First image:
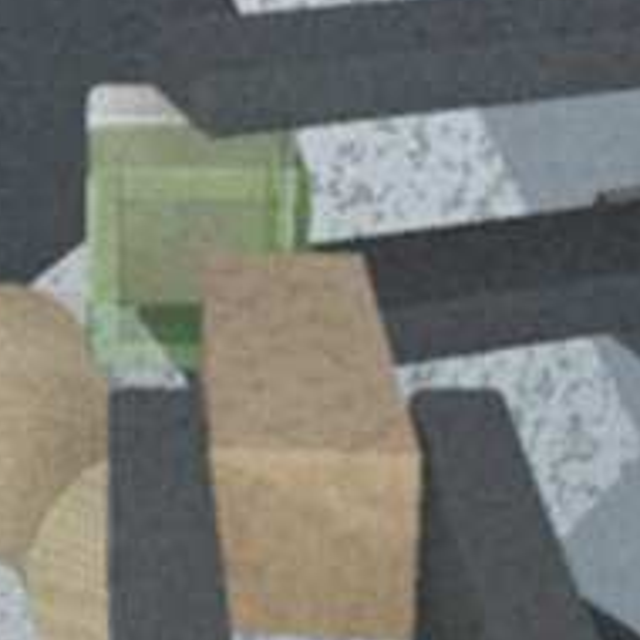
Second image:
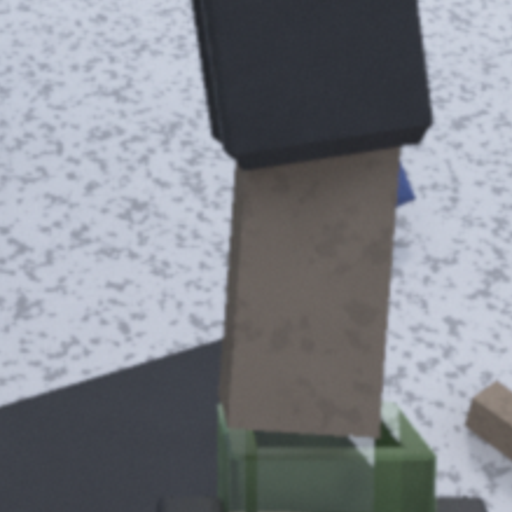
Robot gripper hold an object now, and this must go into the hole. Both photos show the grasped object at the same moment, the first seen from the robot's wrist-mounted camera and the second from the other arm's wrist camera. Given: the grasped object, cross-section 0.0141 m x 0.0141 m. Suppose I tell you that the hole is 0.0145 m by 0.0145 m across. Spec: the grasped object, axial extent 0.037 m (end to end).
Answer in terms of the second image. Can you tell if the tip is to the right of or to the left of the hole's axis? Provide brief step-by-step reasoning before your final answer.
Tip at [294, 415], hole at [319, 425]
Gap along the axis ≈ 3.1 mm
Pushed straight in, it lands at [293, 446]
Its miss has a component of 25.6 px to the left
Scale that way ≈ 9.86 px/mm
Offset = 25.6 / 9.86 = 2.6 mm
Answer: left
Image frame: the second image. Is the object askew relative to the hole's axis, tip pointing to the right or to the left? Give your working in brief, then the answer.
Tip at [294, 415]
20 mm back along its center line: [308, 214]
If it were straight, that would be at [296, 214]
The difference has a component of 12.3 px to the right
At about 10.28 px/mm, that's 12.3 / 10.28 = 1.2 mm
Its back end leans asin(1.2 / 20) = 3° that way, so its tip points to the left
Answer: left
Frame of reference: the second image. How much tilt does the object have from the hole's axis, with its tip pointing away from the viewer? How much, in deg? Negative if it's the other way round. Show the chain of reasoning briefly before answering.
Tip at [294, 415]
20 mm back along its center line: [308, 214]
If it were straight, that would be at [296, 214]
The difference has a component of 1.3 px away from the viewer
At about 1.1 px/mm, that's 1.3 / 1.1 = 1.2 mm
Its back end leans asin(1.2 / 20) = 3° that way, so its tip points toward the viewer
Answer: -3
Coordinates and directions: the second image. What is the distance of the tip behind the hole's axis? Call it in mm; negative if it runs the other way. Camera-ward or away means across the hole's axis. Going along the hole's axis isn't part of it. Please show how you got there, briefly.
The second image: tip at [294, 415], hole at [319, 425]
The first image: tip at [279, 326], hole at [198, 273]
Let g be the gap along the axis, d the offset away from the second image's camera, and s the offset to the right in the second image
s ≈ -2.6 mm
In the second image it looks 0.8 mm out along the axis: 0.96 g + 0.28 d = 0.8
In the first image it looks 6.7 mm across the axis (right is positive): -0.96 d + 0.28 s = 6.7
Solving: g = 3.1 mm, d = -7.7 mm
Answer: -7.7
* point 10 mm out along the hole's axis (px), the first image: [205, 324]
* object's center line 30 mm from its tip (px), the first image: [304, 491]
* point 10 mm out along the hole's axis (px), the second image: [320, 332]
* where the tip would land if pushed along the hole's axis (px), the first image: [276, 310]
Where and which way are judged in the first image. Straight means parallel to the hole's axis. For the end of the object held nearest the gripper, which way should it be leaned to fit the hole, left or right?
right
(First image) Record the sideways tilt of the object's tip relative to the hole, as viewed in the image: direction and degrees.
Right, 2°
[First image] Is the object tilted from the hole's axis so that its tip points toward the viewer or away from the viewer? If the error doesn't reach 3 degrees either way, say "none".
away
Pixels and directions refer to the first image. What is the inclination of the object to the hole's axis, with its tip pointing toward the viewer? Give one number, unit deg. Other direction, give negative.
-4
